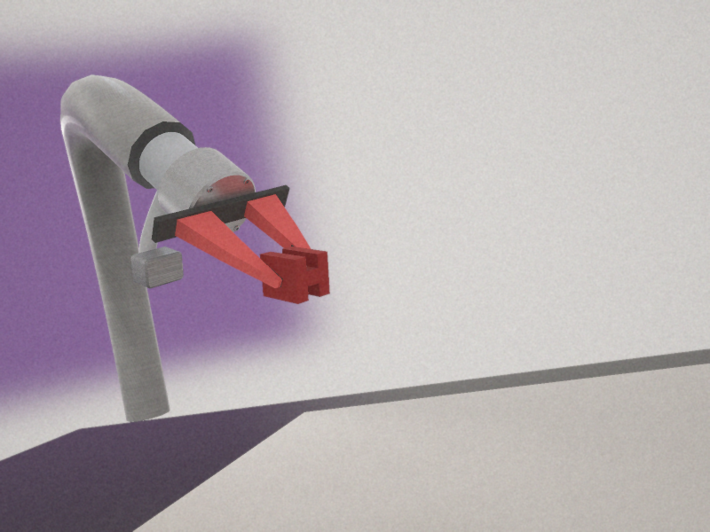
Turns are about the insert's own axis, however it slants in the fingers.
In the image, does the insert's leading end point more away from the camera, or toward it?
toward

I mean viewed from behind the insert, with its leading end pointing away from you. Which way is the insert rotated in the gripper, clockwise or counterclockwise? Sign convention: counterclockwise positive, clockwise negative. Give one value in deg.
4
